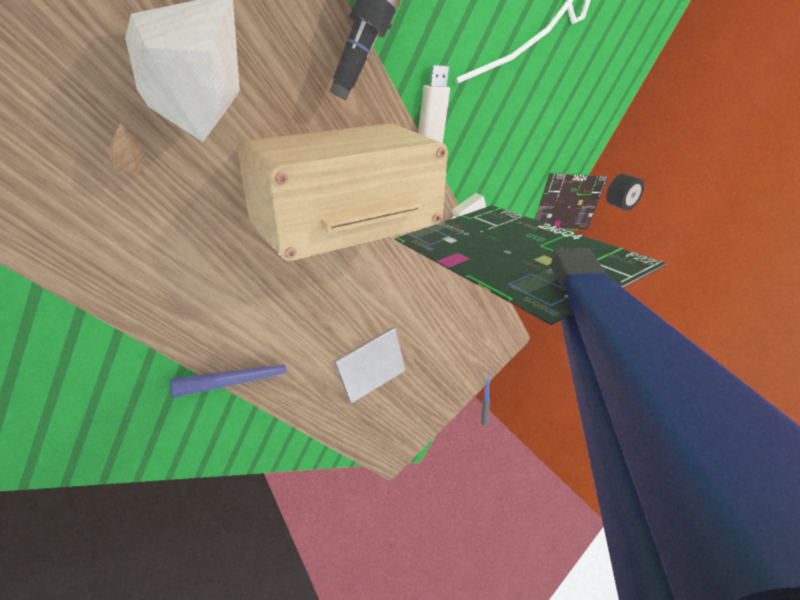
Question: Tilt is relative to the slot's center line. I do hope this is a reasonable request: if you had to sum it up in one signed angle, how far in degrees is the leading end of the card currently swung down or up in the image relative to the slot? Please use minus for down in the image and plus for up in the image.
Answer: -4.7°
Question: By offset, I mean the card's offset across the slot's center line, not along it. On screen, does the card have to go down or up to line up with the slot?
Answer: Down
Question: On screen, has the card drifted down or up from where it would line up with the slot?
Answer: Up
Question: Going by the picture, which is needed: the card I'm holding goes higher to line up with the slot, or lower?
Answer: lower
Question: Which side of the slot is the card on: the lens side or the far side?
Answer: the lens side
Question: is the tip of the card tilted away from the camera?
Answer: yes
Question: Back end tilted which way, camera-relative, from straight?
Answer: Toward the camera.
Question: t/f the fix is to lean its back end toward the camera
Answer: false
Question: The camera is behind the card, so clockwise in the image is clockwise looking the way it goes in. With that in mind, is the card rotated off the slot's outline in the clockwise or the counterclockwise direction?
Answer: It's rotated off in the counterclockwise direction.
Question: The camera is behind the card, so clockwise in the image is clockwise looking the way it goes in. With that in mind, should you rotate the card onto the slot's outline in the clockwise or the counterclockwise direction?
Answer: Rotate it in the clockwise direction.
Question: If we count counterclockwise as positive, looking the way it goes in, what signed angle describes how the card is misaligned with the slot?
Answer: 4.7°
